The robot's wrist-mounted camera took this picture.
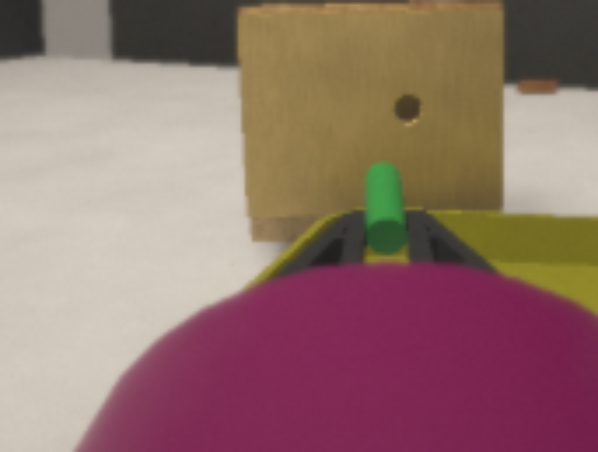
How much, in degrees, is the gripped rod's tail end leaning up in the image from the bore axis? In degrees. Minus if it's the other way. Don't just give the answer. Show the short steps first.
Tip at [383, 178]
30 mm back along its center line: [386, 235]
If it were straight, that would be at [383, 216]
The difference has a component of 19.6 px down in the image
At about 4.74 px/mm, that's 19.6 / 4.74 = 4.1 mm
Its tail end leans asin(4.1 / 30) = 8° that way, so its tip points up in the image
Answer: -8
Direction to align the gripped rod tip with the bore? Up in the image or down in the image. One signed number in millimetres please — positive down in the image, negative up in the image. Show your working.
Tip at [383, 178], bore at [407, 109]
Gap along the axis ≈ 64.8 mm
Pushed straight in, it lands at [382, 127]
Its miss has a component of 17.8 px down in the image
Scale that way ≈ 3.16 px/mm
Offset = 17.8 / 3.16 = 5.6 mm
Answer: -5.6
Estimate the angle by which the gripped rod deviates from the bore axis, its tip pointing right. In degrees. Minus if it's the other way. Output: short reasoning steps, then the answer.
Tip at [383, 178]
30 mm back along its center line: [386, 235]
If it were straight, that would be at [383, 216]
The difference has a component of 3.0 px right
At about 4.99 px/mm, that's 3.0 / 4.99 = 0.6 mm
Its tail end leans asin(0.6 / 30) = 1° that way, so its tip points left
Answer: -1
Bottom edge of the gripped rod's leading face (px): [383, 195]
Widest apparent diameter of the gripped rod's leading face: 35 px
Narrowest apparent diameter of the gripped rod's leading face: 32 px
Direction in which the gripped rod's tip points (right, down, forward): [-0.04, -0.27, 0.96]
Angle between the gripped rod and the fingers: 8°
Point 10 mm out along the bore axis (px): [408, 114]
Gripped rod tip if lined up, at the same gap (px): [416, 155]
